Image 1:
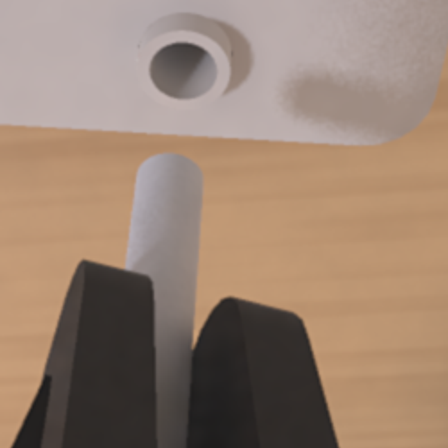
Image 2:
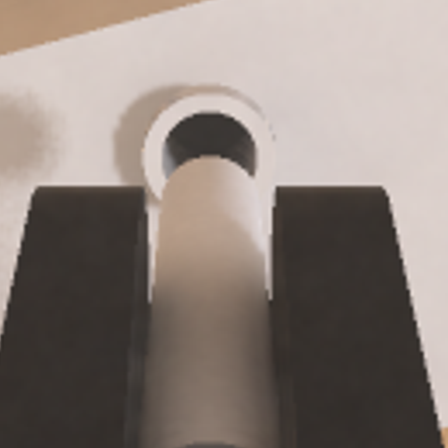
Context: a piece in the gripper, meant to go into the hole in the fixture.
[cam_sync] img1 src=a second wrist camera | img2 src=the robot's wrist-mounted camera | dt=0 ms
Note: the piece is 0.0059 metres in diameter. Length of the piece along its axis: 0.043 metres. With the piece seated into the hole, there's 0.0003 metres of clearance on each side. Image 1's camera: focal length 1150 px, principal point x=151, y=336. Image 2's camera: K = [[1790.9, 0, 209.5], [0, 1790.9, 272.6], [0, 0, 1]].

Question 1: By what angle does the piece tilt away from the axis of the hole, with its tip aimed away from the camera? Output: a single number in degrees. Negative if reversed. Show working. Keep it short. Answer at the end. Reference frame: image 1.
If it were straight, the piece would be seen about 40° from end-on
It's seen about 40° from end-on
Its tail end leans 40 - 40 = 0°
=> 0
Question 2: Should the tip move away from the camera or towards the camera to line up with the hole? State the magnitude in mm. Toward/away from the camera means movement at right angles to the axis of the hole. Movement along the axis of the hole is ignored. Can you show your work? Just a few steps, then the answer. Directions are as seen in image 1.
Image 1: tip at x=170, y=179, hole at x=183, y=71
Image 2: tip at x=209, y=204, hole at x=209, y=158
Let g be the gap along the axis, d the offset away from image 1's camera, and s the offset to the right in image 1
s ≈ -0.2 mm
In image 1 it looks 9.3 mm out along the axis: 0.58 g + 0.82 d = 9.3
In image 2 it looks 2.7 mm out along the axis: 0.24 g - 0.95 d + 0.18 s = 2.7
Solving: g = 14.8 mm, d = 0.9 mm
=> towards, 0.9 mm
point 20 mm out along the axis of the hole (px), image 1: x=168, y=210
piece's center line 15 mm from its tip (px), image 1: x=158, y=302
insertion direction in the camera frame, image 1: [0.08, -0.74, 0.67]
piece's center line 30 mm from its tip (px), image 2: x=209, y=388
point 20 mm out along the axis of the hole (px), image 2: x=210, y=242
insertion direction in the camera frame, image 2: [0.00, -0.30, 0.95]
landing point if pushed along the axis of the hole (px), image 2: x=208, y=146
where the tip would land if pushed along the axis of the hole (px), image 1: x=180, y=78
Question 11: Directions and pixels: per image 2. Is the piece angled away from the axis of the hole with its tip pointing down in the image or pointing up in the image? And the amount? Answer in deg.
0°
